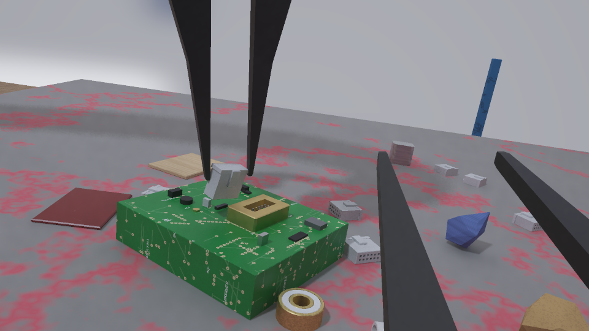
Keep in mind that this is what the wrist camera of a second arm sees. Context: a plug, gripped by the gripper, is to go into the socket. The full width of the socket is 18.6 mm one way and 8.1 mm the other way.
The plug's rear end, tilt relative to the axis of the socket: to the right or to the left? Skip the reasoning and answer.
Right
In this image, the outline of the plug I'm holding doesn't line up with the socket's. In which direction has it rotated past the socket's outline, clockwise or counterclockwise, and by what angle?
Clockwise, 5°.
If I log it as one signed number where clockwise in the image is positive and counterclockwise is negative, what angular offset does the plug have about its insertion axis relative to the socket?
5°
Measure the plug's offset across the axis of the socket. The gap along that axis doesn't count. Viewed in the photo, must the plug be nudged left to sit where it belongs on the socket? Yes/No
No
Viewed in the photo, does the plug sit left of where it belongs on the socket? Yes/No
Yes
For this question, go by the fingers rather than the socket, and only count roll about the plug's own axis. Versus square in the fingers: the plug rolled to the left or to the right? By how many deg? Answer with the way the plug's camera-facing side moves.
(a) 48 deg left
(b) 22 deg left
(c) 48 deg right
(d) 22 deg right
d
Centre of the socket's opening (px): (259, 205)
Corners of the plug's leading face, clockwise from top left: (203, 193), (228, 191), (237, 198), (212, 200)
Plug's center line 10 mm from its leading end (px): (226, 178)
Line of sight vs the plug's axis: 68 deg
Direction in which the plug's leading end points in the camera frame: [-0.35, 0.90, 0.26]
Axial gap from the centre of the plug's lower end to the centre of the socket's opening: 0.28 cm
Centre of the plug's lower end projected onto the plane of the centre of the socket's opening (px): (220, 200)
